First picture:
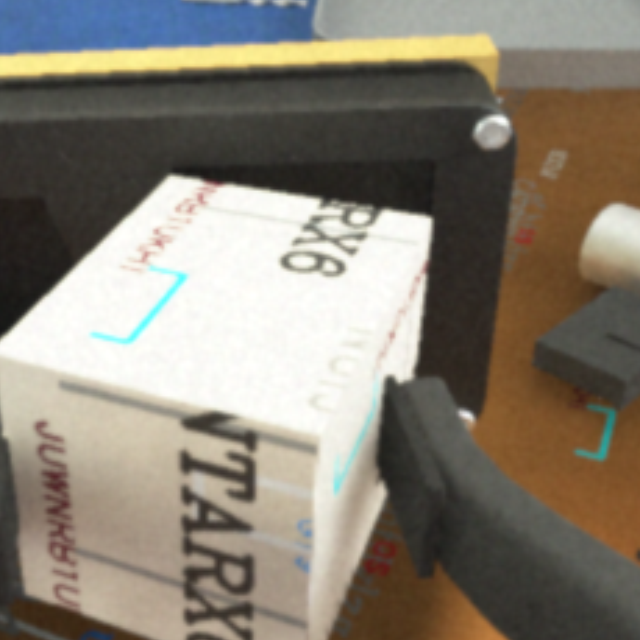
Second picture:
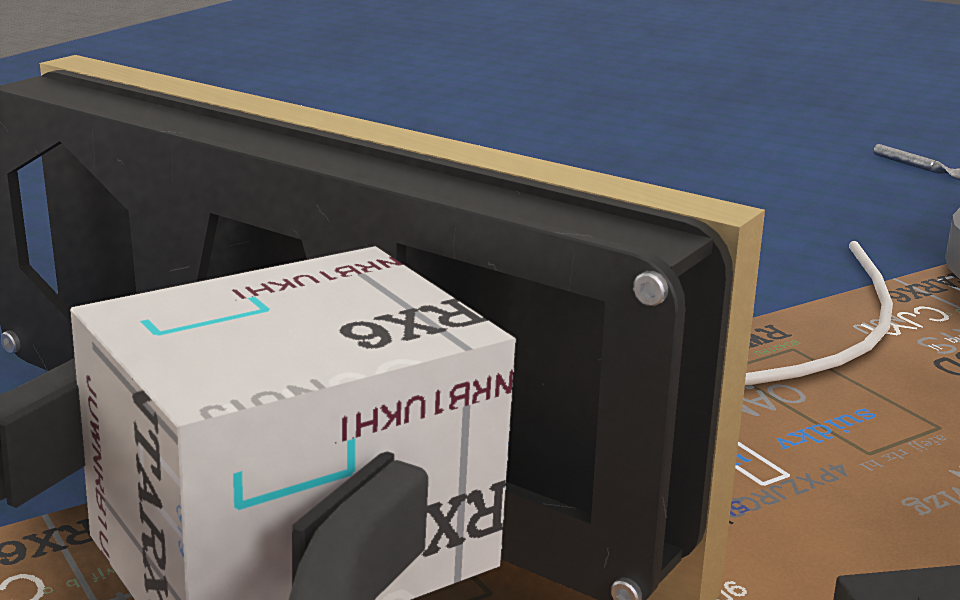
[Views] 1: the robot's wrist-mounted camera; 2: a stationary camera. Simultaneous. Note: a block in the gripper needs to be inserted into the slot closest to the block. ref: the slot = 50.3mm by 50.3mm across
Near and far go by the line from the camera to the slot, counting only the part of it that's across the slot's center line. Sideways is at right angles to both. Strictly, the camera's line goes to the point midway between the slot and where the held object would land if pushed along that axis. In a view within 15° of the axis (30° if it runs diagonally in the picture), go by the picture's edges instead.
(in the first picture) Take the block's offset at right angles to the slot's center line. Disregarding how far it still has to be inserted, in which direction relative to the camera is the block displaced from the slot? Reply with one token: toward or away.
toward
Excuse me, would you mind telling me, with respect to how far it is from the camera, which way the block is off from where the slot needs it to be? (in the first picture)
Too near the camera
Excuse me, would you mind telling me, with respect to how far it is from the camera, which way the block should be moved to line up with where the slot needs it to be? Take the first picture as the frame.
Farther from the camera
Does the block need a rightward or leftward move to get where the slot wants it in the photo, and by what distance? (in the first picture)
Rightward, 3 mm
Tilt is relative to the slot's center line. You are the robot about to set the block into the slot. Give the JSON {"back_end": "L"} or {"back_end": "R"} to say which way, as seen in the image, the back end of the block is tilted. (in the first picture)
{"back_end": "L"}
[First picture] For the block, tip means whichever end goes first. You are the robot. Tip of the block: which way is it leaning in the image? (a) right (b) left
a
